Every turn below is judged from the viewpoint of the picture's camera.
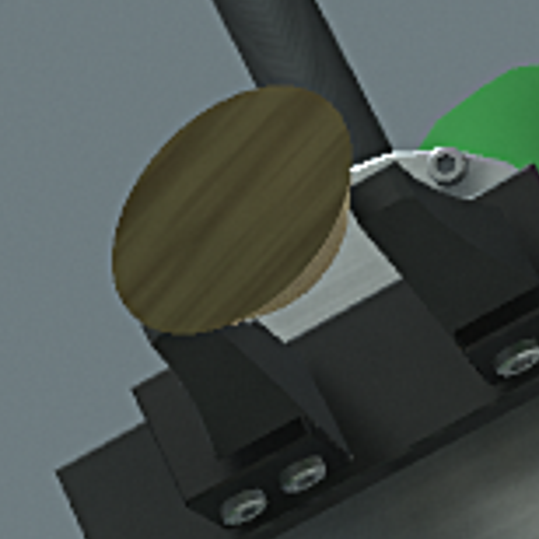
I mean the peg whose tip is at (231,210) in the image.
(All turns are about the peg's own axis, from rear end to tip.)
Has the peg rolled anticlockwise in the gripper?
yes
